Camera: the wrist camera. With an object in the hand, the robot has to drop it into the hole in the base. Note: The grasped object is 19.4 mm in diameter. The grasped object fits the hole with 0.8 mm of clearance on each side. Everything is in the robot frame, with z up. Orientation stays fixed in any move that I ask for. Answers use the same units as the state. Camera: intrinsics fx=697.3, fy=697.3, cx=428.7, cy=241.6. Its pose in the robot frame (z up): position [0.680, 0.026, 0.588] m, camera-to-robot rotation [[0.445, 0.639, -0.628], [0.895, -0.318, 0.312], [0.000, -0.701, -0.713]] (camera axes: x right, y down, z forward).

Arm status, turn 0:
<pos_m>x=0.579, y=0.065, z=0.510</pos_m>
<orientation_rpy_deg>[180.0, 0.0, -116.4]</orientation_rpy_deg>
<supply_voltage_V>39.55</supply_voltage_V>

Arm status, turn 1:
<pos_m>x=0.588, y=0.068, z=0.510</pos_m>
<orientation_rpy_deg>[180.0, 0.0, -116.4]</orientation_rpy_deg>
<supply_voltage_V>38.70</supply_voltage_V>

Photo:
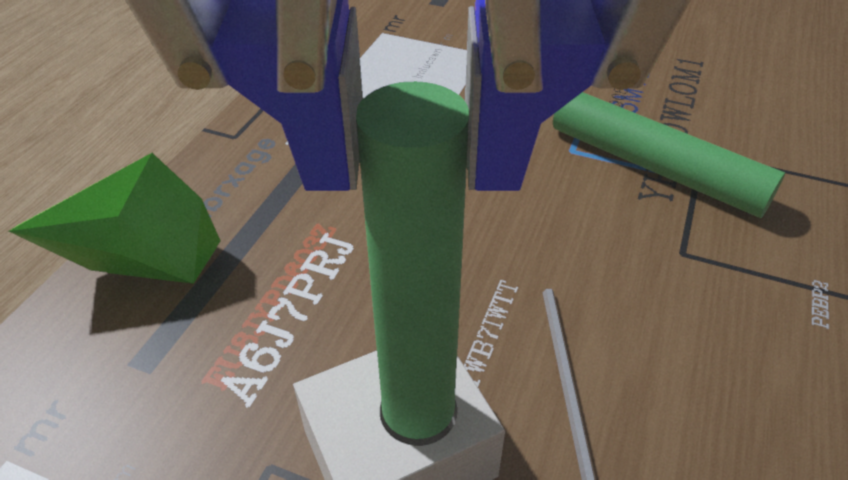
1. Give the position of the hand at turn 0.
x=0.579, y=0.065, z=0.510

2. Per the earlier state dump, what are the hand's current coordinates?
x=0.588, y=0.068, z=0.510

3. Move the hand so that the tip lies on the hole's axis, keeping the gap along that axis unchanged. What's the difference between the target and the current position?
x=0.000, y=0.000, z=0.000
